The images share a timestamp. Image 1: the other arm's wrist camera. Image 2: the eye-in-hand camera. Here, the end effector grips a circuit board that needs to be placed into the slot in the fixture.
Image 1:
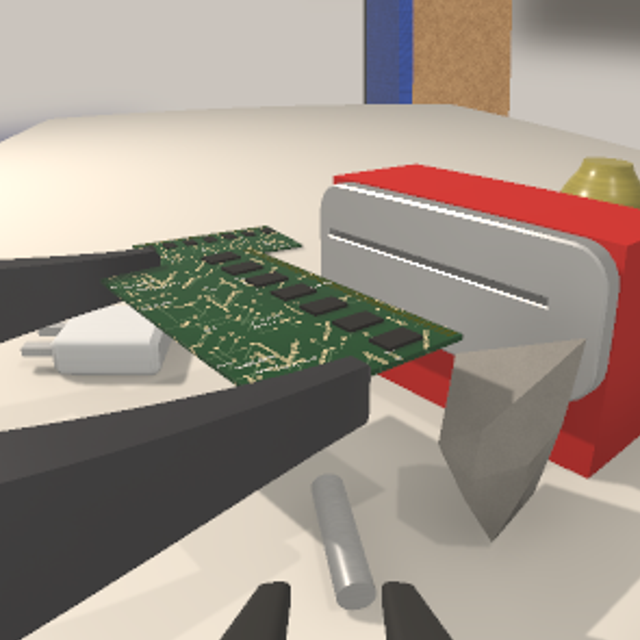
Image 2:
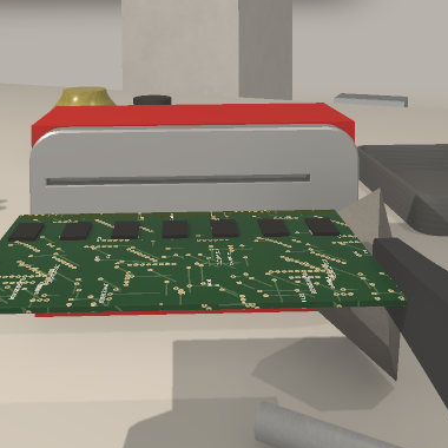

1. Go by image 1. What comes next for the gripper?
It's lined up and straight, so guide it straight in.
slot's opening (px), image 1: (422, 262)
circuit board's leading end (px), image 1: (338, 285)
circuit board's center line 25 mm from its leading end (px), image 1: (268, 304)
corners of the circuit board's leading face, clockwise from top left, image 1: (254, 248), (455, 330), (455, 336), (254, 252)
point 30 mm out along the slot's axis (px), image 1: (353, 281)
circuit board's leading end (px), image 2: (178, 214)
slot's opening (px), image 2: (178, 180)
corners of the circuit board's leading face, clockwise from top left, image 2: (28, 214), (326, 209), (326, 214), (28, 219)
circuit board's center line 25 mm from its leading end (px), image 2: (178, 247)
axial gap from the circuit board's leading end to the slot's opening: 36 mm
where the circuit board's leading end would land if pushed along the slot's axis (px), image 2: (177, 180)
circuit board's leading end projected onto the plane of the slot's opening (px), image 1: (421, 262)
